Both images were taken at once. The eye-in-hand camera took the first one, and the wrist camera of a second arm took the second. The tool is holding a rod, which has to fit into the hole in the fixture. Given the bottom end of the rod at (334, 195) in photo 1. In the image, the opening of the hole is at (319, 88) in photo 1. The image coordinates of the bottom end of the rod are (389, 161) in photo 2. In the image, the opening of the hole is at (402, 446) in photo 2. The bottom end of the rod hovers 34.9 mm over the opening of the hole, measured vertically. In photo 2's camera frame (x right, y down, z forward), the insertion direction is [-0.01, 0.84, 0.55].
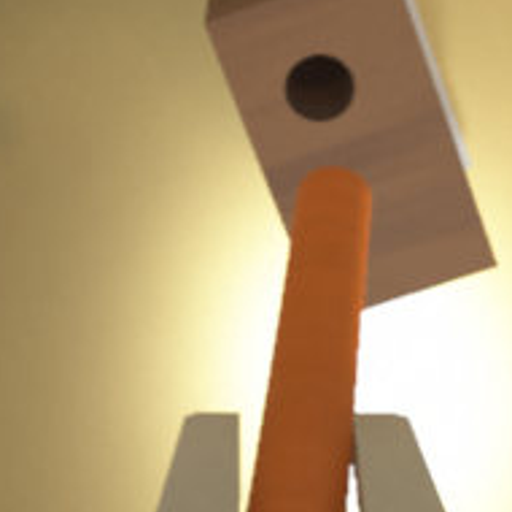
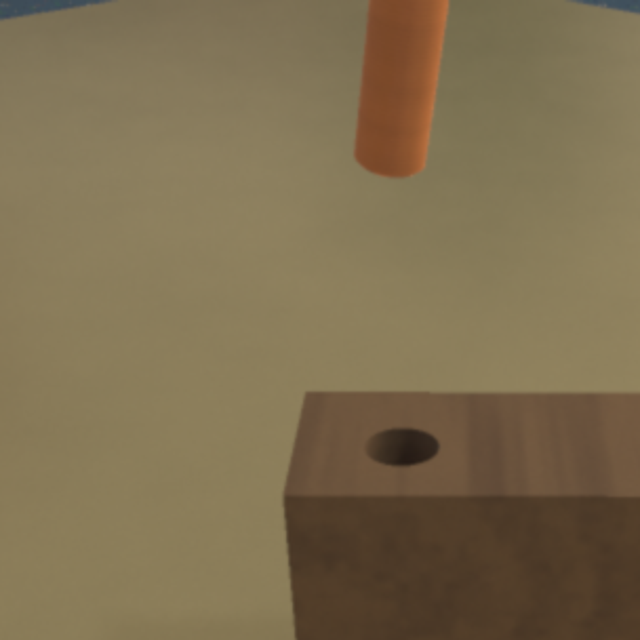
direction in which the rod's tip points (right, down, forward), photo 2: [-0.16, 0.72, 0.68]
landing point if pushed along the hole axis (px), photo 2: (396, 445)
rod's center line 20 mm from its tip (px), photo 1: (318, 328)
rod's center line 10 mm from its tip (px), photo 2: (400, 70)
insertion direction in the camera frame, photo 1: [0.00, -0.23, 0.97]
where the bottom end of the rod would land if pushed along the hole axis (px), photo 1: (320, 83)

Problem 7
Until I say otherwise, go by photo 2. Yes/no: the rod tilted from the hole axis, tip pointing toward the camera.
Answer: no

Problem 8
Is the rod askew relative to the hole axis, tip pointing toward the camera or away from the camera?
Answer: away

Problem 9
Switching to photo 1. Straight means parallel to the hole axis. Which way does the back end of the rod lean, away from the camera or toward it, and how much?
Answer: Away from the camera, 10 degrees.
